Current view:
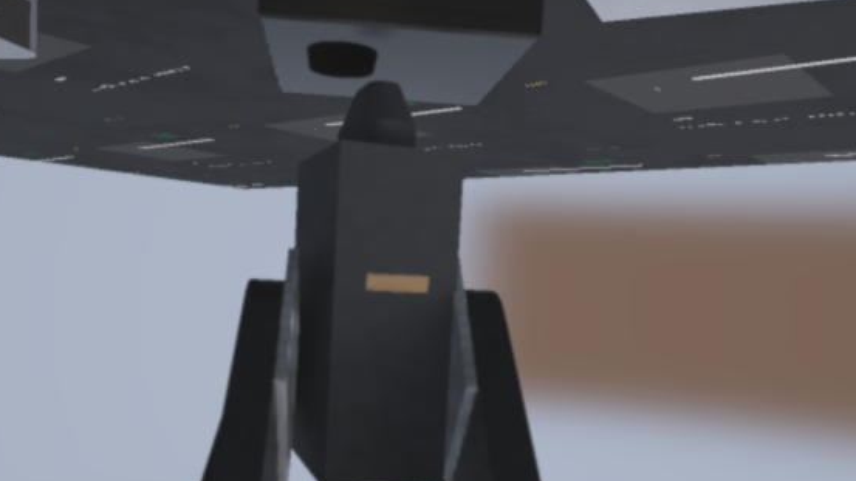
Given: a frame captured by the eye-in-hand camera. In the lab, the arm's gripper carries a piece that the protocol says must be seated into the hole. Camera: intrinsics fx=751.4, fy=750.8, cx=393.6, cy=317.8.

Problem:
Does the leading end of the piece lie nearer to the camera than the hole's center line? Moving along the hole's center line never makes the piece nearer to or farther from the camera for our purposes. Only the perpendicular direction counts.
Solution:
yes

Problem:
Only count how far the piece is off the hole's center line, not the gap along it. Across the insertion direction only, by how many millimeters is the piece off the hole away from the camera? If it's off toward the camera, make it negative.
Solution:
-4.3 mm

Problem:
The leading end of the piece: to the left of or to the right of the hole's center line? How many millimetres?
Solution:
right, 5.0 mm

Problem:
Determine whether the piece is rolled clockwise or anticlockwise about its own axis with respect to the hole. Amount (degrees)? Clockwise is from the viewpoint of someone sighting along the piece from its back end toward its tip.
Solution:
clockwise, 14.0 deg

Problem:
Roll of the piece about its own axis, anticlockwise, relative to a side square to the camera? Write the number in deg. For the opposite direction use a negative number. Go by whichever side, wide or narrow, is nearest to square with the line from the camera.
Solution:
-16.8

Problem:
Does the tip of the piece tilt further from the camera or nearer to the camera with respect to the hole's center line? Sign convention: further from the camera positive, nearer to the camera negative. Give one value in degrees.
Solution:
0.0

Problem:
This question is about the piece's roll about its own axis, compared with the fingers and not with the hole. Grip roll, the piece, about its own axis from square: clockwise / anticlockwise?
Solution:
clockwise

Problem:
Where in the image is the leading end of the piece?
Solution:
(377, 88)

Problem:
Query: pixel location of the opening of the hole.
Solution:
(341, 61)

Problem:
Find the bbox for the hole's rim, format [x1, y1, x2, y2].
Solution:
[306, 40, 377, 78]

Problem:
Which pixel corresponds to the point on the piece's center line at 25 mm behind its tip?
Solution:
(368, 274)

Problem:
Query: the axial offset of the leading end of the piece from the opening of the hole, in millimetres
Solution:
4.4 mm

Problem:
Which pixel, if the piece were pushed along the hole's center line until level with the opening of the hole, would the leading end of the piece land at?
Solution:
(379, 55)
